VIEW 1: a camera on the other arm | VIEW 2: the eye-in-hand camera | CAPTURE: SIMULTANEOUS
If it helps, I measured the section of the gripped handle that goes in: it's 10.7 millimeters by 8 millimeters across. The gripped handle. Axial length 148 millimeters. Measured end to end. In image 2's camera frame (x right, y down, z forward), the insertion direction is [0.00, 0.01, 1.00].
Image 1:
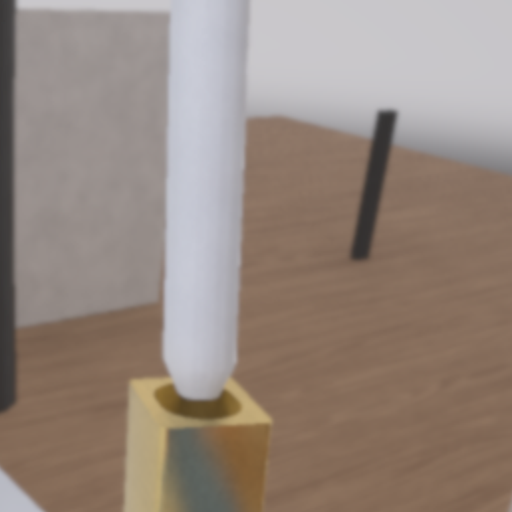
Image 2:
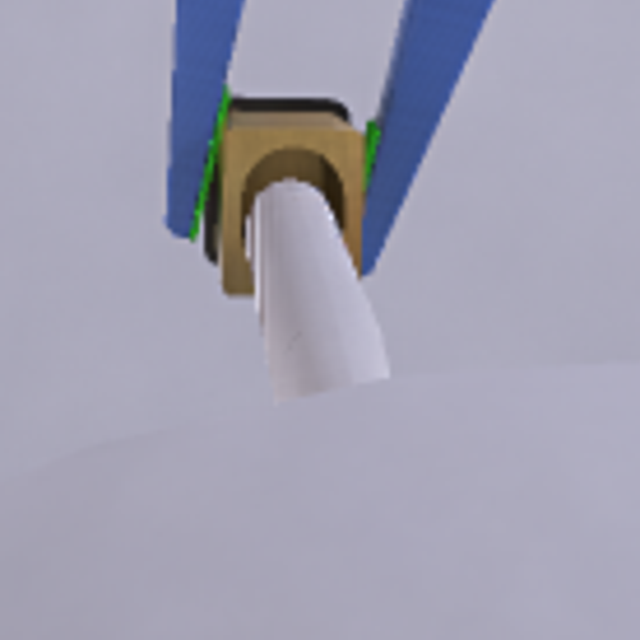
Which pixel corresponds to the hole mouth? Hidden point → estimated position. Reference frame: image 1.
(197, 399)

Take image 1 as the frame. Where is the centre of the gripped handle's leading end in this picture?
(198, 392)

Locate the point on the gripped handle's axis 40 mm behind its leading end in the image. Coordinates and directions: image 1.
(208, 54)

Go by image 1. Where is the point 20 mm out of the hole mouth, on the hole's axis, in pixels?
(208, 239)

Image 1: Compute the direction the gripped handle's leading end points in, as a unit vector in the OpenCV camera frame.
[0.00, 0.96, 0.27]

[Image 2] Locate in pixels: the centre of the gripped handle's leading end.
(287, 227)

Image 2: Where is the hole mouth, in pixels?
(292, 213)

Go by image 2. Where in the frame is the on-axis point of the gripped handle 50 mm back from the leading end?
(324, 353)

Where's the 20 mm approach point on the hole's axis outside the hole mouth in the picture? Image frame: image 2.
(304, 234)

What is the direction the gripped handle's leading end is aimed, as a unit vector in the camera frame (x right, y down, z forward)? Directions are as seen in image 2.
[-0.01, -0.08, 1.00]

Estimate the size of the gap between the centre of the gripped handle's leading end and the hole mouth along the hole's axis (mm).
0.4 mm

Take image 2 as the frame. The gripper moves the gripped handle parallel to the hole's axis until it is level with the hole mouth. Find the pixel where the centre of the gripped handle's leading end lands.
(287, 227)

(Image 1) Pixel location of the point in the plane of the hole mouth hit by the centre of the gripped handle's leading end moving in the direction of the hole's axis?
(197, 395)

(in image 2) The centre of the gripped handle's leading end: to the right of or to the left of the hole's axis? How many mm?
left, 0.5 mm

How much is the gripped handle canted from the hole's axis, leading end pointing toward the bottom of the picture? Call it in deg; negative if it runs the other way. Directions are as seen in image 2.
-5

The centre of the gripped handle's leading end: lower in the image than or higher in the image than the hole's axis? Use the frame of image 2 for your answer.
lower

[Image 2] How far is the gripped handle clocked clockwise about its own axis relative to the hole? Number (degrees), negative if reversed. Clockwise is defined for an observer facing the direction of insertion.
0
